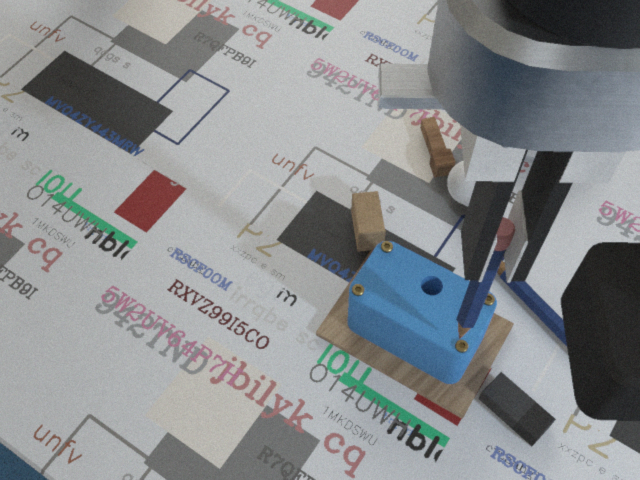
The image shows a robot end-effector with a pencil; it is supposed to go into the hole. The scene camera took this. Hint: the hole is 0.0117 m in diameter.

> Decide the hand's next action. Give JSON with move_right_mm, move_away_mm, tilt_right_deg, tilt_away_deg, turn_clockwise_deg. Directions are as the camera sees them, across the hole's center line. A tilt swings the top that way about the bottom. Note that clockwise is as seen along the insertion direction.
{"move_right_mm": -21.1, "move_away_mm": 27.9, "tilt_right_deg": -1, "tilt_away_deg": 0, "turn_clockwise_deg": 0}
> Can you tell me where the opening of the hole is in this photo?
(431,285)
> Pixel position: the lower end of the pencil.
(459,337)
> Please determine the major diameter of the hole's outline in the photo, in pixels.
22 px
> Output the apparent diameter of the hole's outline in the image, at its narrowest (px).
19 px
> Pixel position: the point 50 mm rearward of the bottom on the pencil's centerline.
(477,292)
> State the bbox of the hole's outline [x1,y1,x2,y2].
[420, 275, 442, 295]
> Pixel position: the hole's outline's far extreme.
(434,276)
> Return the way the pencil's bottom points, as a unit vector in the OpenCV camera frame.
[0.00, 0.51, 0.86]
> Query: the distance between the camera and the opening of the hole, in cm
42.1 cm
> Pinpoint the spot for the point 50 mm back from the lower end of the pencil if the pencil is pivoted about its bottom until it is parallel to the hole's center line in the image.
(476,292)
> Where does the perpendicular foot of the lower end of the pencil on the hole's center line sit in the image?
(433,278)
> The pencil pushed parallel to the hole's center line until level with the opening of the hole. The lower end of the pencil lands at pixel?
(457,344)
